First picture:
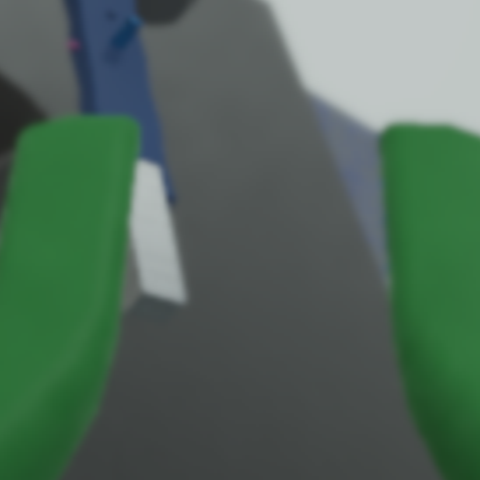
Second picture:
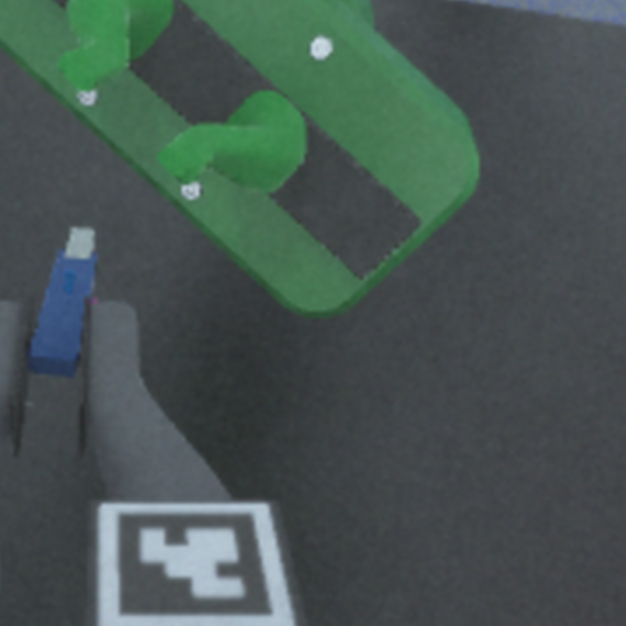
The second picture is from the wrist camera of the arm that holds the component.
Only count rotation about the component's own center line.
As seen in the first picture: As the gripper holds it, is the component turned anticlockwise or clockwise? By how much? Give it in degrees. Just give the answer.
5° anticlockwise
